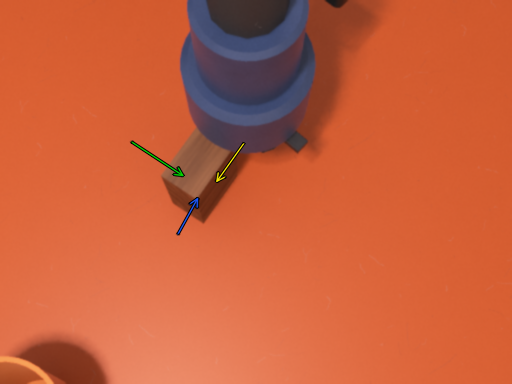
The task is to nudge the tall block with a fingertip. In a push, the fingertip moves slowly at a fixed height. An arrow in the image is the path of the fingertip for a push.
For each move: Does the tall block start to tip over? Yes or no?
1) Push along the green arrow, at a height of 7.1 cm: Yes
